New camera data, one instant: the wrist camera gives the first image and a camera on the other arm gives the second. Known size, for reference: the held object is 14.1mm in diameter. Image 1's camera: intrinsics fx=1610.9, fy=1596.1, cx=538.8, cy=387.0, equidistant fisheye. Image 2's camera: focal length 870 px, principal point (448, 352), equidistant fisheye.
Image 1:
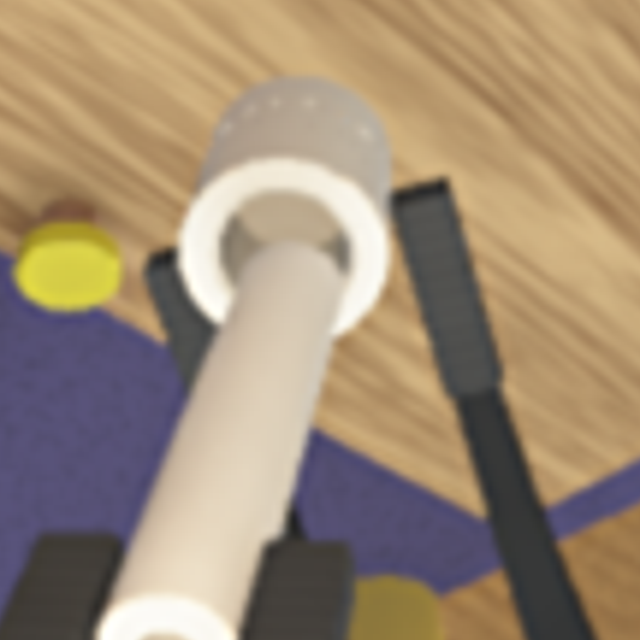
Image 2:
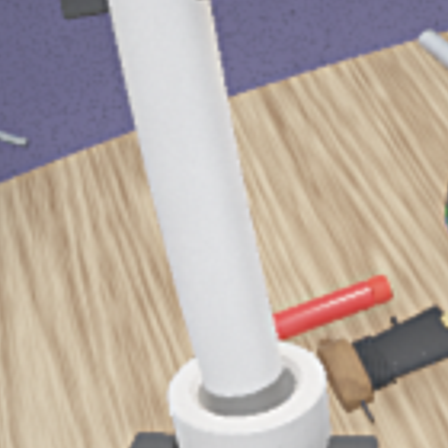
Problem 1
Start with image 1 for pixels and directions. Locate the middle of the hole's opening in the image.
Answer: (283, 256)
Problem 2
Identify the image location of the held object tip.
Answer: (292, 289)
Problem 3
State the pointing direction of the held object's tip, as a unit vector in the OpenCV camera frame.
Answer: [0.02, -0.50, 0.86]
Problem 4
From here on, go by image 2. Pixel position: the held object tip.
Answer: (242, 371)
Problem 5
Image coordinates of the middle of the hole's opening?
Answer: (245, 382)
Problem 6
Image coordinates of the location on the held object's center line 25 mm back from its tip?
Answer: (209, 238)
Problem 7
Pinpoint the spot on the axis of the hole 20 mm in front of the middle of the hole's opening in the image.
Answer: (230, 282)
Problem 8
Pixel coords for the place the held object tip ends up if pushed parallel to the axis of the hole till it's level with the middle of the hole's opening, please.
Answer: (246, 392)
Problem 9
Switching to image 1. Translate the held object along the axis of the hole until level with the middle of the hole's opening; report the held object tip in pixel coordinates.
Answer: (294, 275)
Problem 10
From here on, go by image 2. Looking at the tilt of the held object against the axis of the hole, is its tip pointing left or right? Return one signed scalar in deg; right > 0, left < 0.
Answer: 5
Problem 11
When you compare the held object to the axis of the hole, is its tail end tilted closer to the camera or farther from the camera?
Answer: farther
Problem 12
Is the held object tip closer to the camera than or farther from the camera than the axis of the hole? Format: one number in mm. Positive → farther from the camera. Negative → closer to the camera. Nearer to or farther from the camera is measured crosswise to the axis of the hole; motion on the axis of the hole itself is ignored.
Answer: -3.2
